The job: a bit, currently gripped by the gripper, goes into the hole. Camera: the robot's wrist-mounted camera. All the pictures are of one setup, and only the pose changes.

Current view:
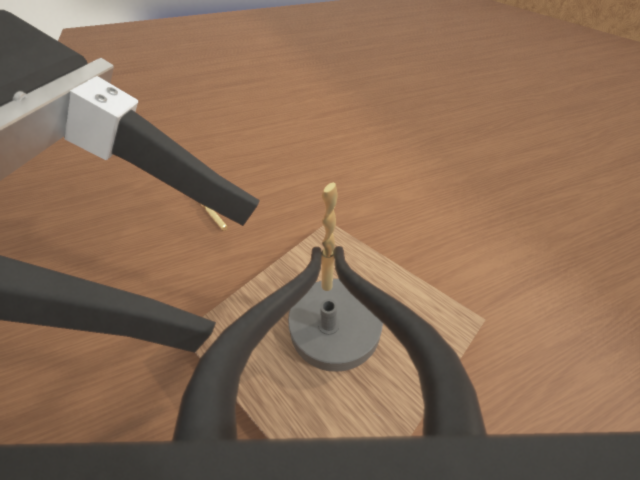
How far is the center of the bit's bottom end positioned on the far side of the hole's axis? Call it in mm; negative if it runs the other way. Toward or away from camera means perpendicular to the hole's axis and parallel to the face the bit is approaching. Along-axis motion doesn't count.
7.1
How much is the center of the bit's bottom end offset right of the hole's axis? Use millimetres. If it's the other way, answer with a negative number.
-0.8
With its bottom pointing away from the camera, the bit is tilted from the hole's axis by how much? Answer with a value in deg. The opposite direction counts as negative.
7

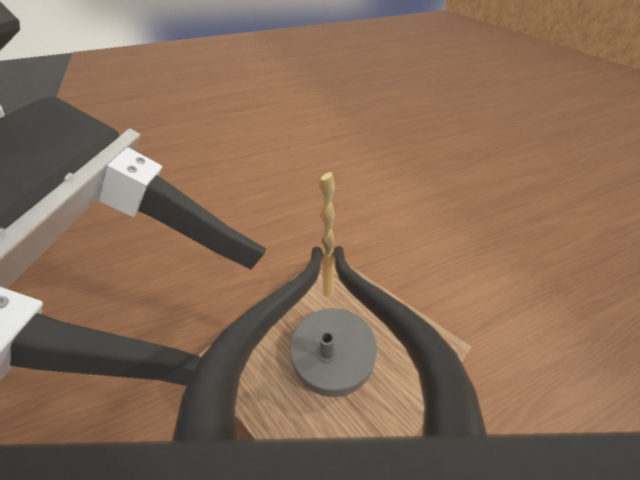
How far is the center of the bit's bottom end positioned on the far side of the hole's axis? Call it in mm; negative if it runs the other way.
6.3
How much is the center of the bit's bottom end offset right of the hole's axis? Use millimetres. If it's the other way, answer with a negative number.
1.2
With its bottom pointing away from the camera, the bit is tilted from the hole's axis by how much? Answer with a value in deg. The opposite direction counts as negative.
0

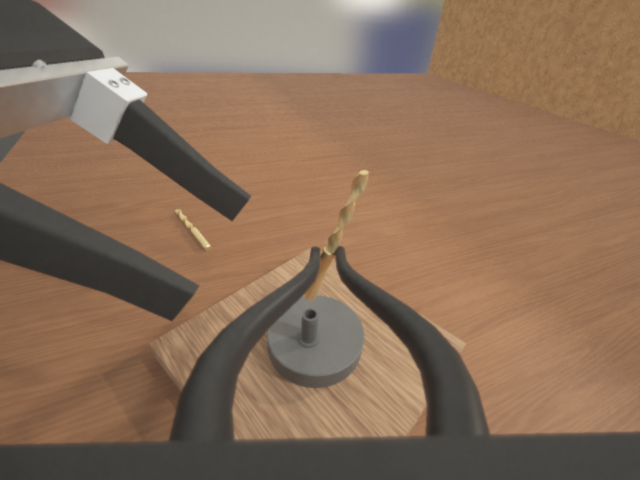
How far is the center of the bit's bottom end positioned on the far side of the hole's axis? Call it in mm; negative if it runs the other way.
1.5
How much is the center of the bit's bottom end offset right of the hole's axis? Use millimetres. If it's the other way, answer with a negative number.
-1.1
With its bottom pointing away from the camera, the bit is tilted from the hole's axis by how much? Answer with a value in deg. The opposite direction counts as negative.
1

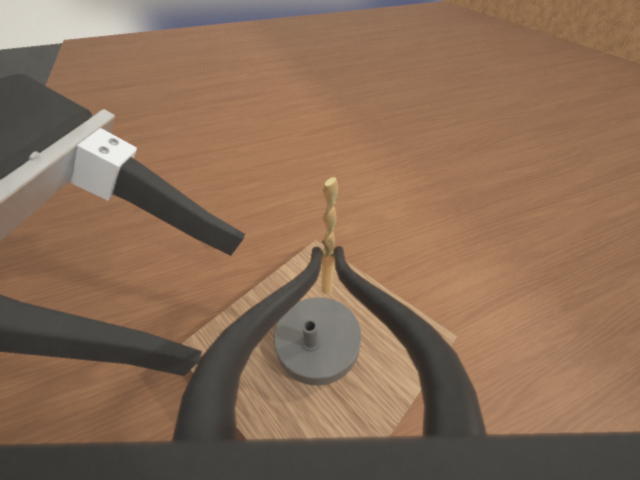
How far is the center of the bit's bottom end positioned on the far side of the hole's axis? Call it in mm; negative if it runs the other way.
3.9
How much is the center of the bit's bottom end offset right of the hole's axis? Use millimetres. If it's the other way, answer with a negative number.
10.8
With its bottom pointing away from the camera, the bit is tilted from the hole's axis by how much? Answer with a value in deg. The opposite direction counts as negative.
3

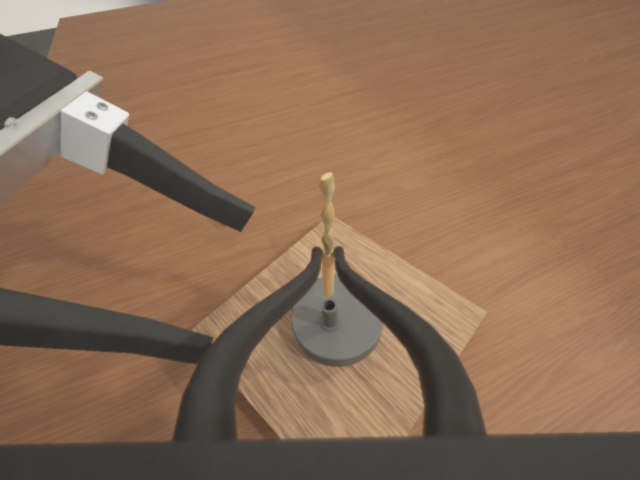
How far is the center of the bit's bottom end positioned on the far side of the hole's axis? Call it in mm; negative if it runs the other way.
1.4
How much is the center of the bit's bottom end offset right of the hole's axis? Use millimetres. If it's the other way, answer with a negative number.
0.1
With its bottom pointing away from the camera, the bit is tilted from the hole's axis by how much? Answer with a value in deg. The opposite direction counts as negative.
-5

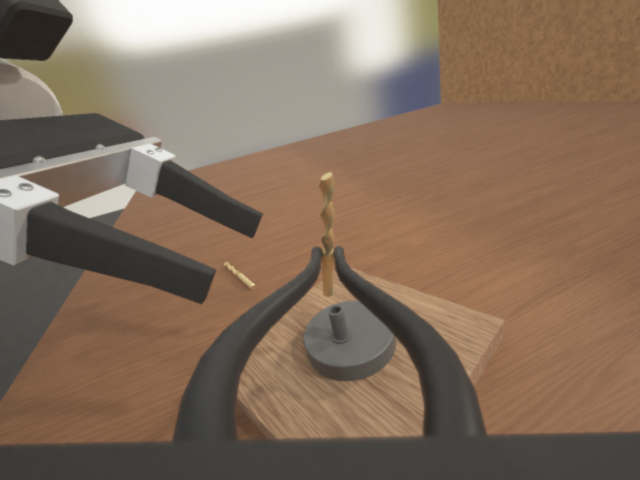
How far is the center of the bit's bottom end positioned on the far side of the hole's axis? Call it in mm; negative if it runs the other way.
-9.0
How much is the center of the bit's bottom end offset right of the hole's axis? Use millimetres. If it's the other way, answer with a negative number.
-1.8
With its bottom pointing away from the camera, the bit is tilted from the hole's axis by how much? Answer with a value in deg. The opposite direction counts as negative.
20

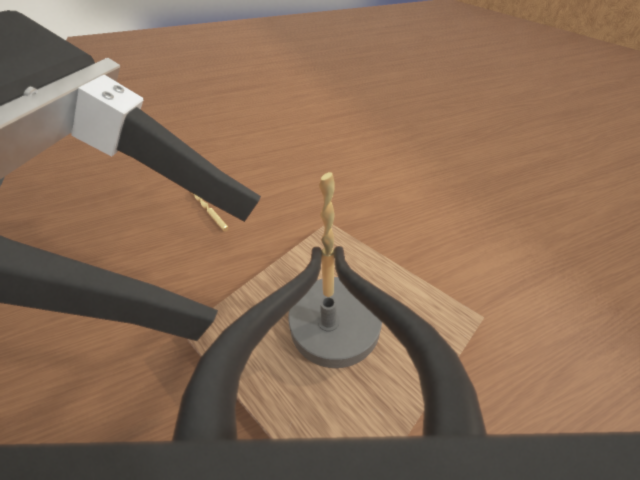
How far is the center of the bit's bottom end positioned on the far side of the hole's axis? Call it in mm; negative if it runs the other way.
0.0
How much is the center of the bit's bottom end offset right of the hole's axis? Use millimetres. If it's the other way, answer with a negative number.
0.0
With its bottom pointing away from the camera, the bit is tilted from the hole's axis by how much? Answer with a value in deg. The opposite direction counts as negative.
0
